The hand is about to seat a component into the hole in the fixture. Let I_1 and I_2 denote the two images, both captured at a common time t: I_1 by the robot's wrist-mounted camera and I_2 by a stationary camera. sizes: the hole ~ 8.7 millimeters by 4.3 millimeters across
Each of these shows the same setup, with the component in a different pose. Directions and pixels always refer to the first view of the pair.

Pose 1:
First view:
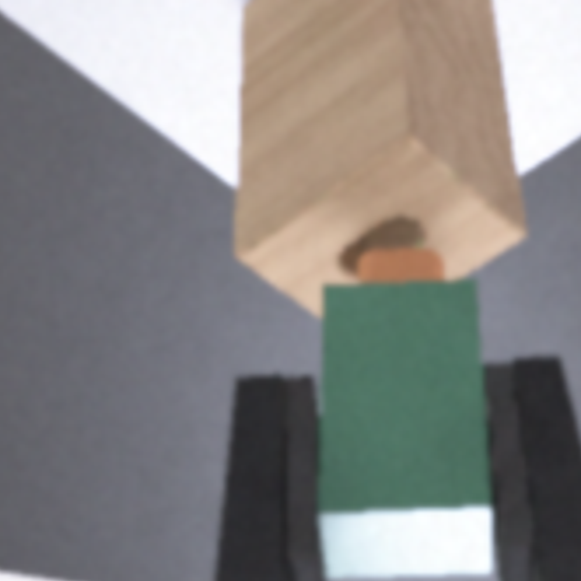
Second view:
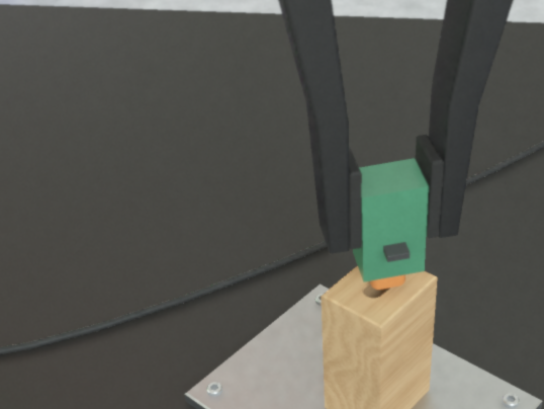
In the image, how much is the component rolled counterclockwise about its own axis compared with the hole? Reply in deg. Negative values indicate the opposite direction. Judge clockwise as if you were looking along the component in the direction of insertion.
-39

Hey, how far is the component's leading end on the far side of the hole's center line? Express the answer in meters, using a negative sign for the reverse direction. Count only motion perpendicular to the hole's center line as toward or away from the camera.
0.0007

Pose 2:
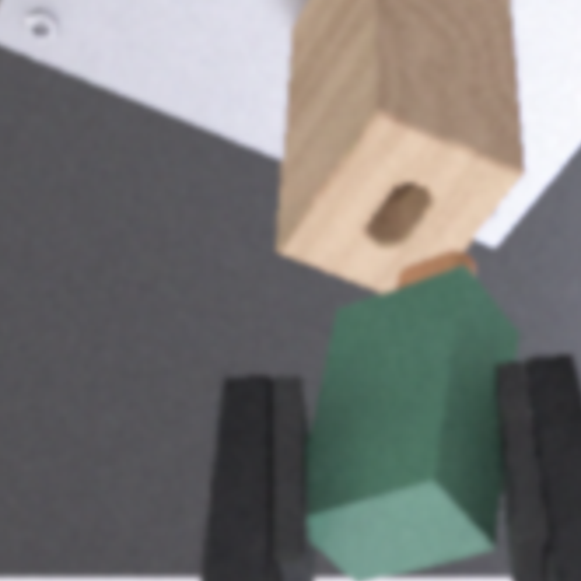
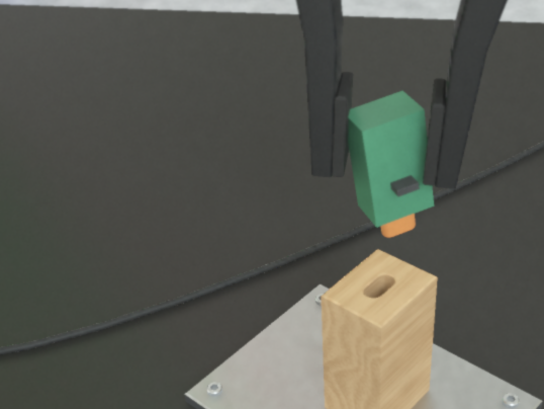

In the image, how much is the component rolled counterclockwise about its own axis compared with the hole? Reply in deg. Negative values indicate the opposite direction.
-28

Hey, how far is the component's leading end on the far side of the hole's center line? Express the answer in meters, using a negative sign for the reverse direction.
-0.0047

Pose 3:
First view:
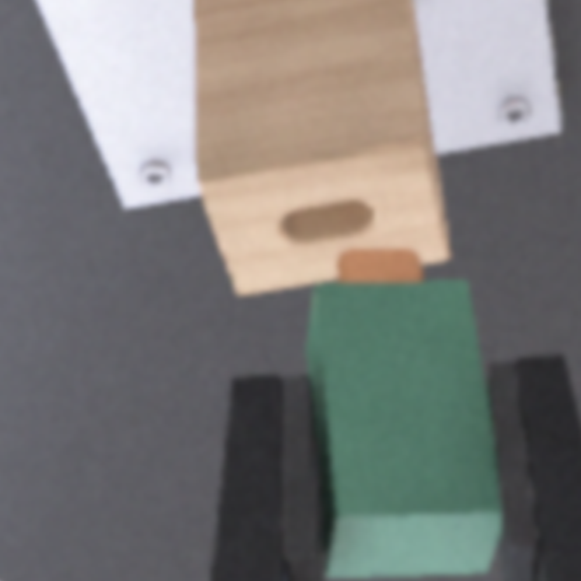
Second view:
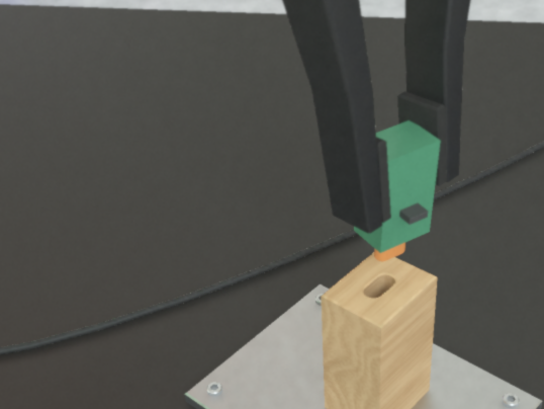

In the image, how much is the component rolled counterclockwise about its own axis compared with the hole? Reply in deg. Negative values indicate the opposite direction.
-16

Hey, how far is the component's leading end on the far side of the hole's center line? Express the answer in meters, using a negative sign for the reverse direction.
-0.0011
